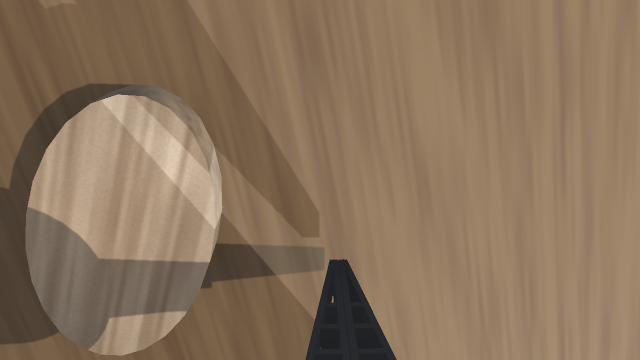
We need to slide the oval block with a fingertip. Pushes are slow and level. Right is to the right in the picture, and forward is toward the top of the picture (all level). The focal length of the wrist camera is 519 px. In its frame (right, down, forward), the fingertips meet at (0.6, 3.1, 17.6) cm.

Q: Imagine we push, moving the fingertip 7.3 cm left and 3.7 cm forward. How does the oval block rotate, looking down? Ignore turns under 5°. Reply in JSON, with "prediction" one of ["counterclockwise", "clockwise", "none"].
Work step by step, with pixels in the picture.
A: The push goes from (338, 271) to (102, 170).
In the picture, it goes mostly left.
The center of mass is at (127, 228).
The push's line passes above the center of mass.
Pushing left, above the center of mass, turns it counterclockwise.
Answer: {"prediction": "counterclockwise"}
